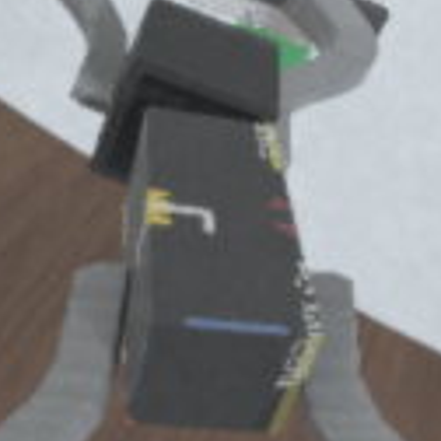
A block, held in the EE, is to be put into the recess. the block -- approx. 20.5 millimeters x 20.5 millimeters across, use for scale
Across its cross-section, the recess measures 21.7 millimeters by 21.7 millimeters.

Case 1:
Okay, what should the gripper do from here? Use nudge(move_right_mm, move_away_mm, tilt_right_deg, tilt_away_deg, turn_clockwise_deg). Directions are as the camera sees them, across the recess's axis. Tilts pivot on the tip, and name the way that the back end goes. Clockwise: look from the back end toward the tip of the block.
nudge(-3.3, 2.3, -8, 0, 8)
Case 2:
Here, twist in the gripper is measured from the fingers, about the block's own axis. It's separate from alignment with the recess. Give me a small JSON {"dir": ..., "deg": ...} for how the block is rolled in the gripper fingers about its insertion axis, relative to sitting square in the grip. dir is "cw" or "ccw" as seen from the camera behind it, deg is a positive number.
{"dir": "cw", "deg": 14}
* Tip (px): (197, 166)
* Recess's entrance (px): (181, 143)
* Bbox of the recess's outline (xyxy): [103, 72, 263, 207]
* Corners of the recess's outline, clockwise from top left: (143, 72), (263, 117), (216, 207), (103, 166)
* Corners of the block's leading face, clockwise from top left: (147, 105), (273, 125), (243, 220), (124, 204)
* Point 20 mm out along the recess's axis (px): (168, 216)
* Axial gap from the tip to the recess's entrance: 9 mm
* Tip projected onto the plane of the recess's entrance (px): (201, 135)
